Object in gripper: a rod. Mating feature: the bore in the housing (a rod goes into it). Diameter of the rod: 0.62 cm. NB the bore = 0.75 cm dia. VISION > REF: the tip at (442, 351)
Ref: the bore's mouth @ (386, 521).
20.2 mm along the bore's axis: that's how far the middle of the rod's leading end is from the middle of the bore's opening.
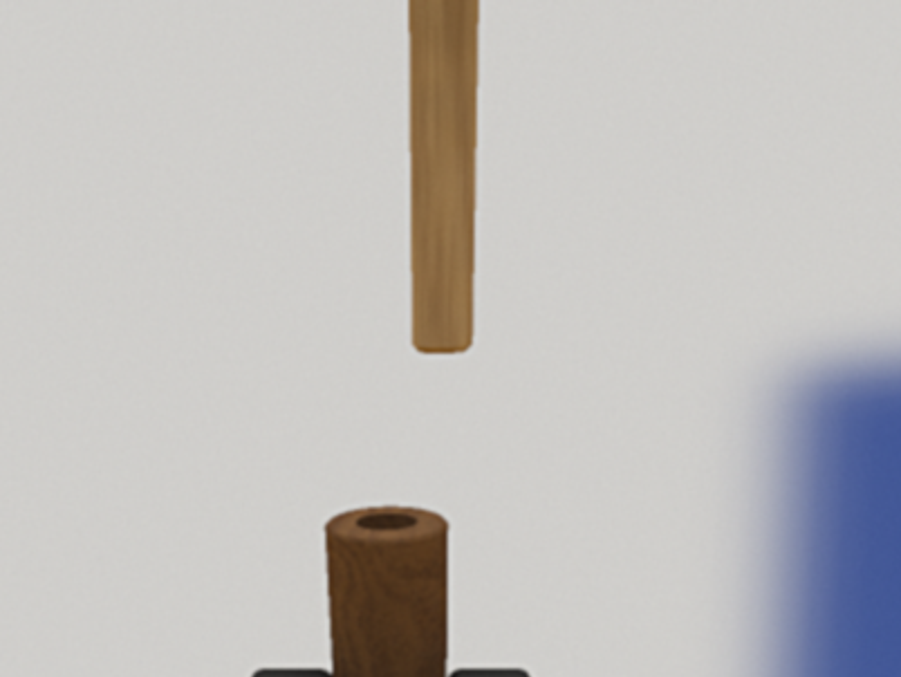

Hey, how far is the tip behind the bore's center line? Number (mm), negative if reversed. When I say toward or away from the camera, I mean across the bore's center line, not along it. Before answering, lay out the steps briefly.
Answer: Tip at (442, 351), bore at (386, 521)
Gap along the axis ≈ 20.2 mm
Pushed straight in, it lands at (441, 546)
Its miss has a component of 25.8 px toward the viewer
Scale that way ≈ 2.56 px/mm
Offset = 25.8 / 2.56 = 10.1 mm
So: -10.1
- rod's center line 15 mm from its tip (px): (442, 181)
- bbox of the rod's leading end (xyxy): [418, 349, 466, 354]
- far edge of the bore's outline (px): (387, 513)
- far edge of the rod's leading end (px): (441, 349)
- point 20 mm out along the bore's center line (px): (382, 344)
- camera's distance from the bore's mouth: 11.1 cm
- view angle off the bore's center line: 74 deg
